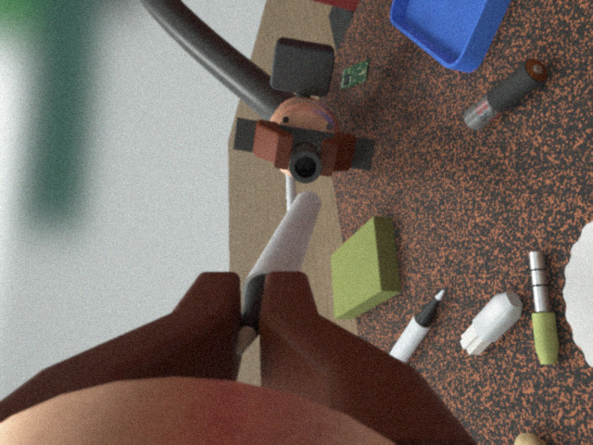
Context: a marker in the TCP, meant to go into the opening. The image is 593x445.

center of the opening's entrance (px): [305, 167]
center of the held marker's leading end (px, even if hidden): [307, 203]
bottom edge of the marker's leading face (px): [307, 214]
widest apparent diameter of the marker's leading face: 23 px
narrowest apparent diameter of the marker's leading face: 22 px
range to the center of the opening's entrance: 30.0 cm
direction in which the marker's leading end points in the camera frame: [0.12, -0.25, 0.96]

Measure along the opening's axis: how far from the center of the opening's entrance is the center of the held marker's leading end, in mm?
Hard to tell from nearly end-on: roughly 54 to 85 mm. A side view would settle it.
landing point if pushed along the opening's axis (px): [305, 174]

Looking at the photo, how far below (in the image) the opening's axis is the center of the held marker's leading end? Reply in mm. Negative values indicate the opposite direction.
5

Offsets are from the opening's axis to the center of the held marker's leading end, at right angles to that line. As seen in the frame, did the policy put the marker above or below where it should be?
Below

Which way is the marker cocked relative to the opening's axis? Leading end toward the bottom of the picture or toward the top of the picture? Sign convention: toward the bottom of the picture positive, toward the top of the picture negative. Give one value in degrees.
2

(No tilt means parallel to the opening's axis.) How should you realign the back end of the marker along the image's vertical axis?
Tilt it down

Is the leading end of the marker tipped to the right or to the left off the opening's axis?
right

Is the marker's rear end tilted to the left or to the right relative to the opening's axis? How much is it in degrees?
7° left
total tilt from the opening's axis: 7°
